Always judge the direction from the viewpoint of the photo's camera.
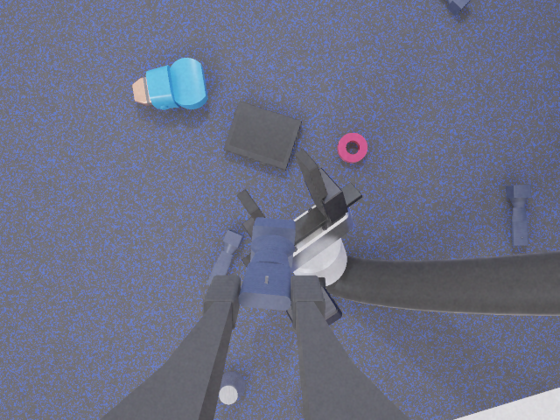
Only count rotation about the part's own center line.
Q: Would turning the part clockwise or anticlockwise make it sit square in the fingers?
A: anticlockwise
